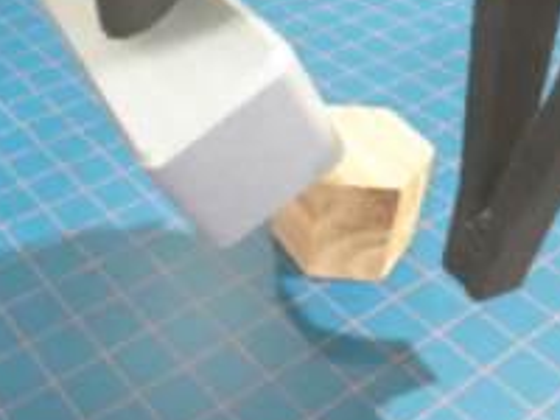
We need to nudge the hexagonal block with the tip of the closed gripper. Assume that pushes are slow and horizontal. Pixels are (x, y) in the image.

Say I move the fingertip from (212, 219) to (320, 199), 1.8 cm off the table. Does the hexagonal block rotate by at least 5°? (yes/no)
no
